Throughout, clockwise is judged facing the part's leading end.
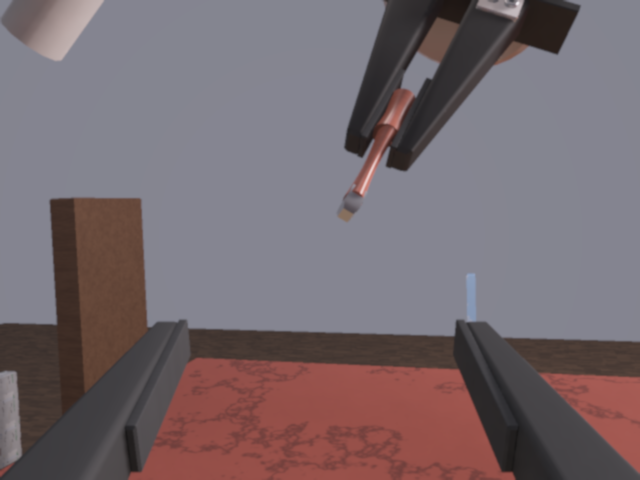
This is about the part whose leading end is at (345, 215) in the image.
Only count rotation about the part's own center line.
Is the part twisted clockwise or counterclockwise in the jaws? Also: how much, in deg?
clockwise, 16.5°

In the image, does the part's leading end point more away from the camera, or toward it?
toward
